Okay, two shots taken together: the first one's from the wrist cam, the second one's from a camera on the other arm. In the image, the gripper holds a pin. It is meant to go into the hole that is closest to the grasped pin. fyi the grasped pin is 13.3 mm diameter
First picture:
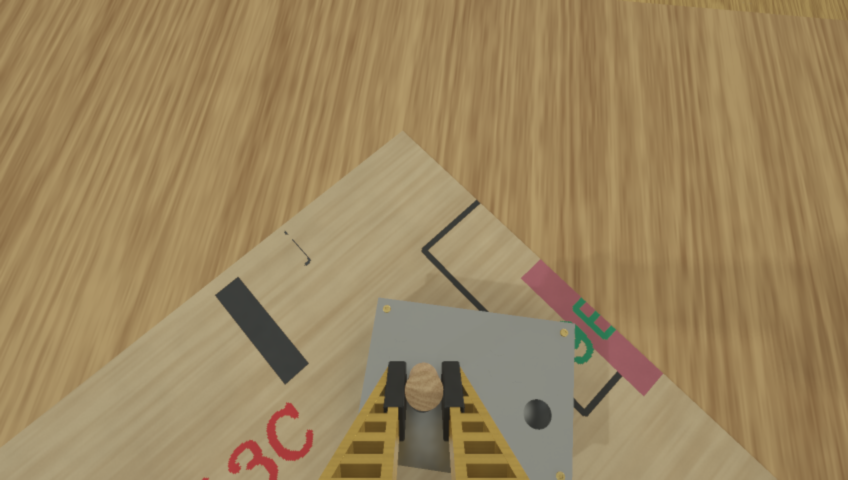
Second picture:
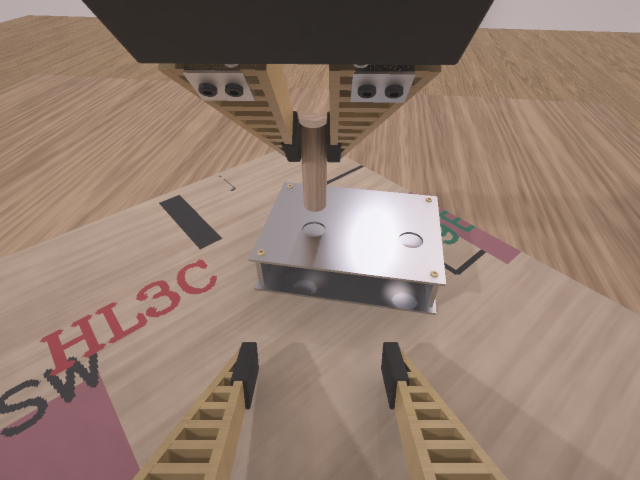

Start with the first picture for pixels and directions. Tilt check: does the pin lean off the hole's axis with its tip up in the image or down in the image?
Up
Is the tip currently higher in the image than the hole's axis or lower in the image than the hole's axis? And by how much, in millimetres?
Higher, 9.1 mm
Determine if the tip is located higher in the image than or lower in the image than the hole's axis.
Higher
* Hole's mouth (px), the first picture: (422,397)
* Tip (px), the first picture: (423,377)
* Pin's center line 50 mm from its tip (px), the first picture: (424,389)
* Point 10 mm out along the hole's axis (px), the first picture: (422,397)
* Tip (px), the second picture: (315,203)
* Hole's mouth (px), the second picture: (313,229)
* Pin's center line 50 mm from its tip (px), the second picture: (313,126)
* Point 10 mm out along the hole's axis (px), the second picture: (313,215)
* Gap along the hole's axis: 11.5 mm
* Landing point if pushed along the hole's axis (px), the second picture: (315,219)
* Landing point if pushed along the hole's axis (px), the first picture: (423,378)
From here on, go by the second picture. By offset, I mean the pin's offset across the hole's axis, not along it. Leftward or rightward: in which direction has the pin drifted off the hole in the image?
Rightward
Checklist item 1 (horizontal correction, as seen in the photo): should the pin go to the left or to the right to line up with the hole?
Left
